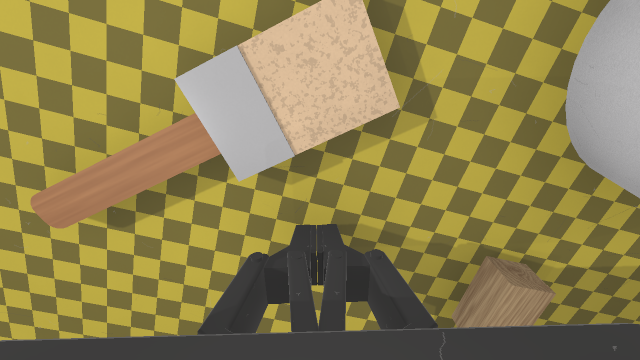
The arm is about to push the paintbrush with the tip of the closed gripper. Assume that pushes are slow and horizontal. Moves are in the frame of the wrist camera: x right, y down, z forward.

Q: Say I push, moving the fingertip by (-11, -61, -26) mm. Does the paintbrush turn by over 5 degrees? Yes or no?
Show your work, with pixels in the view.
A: The push goes from (316, 240) to (286, 96).
In the view, it goes mostly up.
The center of mass is at (226, 123).
The push's line passes right of the center of mass.
Pushing up, right of the center of mass, turns it counterclockwise.
Answer: Yes

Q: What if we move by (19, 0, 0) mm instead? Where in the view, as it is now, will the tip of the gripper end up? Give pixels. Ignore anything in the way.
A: (356, 240)

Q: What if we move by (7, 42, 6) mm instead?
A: (329, 322)

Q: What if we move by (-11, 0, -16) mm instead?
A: (288, 248)

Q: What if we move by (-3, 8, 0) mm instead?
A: (309, 257)

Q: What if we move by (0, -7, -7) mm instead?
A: (316, 228)

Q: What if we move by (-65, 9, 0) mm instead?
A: (179, 260)
